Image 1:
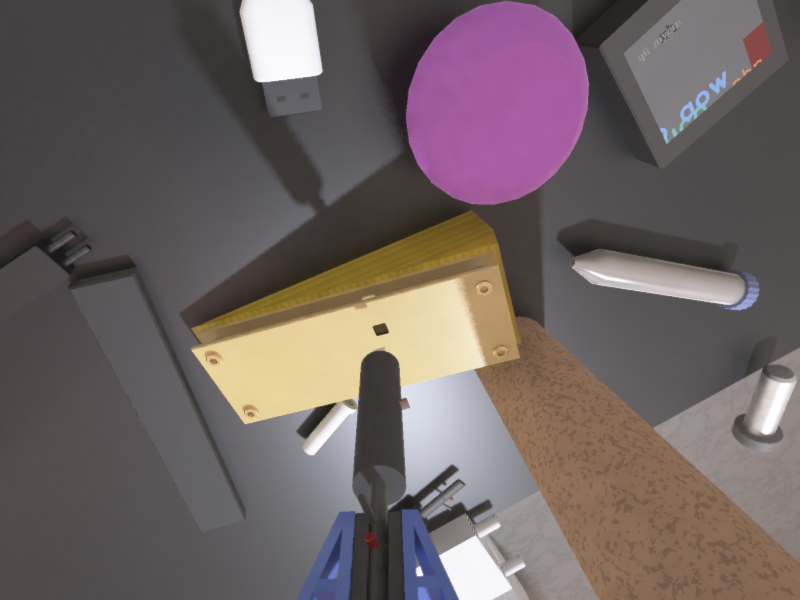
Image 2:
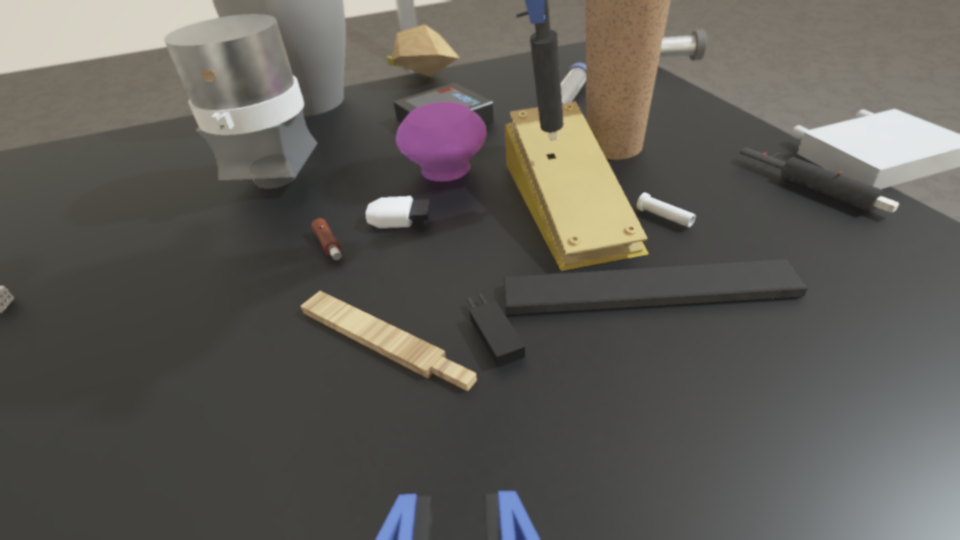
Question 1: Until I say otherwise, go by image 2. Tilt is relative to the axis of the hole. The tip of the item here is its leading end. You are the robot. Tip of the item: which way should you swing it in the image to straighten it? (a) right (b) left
b
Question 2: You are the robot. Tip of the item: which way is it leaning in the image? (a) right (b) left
a
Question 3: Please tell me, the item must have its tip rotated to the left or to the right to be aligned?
To the left.
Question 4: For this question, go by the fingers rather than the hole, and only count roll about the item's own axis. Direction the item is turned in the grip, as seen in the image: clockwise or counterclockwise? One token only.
counterclockwise
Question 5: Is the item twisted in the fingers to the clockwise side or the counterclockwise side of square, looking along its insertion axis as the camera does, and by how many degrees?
the counterclockwise side, 17 degrees
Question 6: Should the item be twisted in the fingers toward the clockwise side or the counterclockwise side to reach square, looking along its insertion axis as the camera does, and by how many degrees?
the clockwise side, 17 degrees
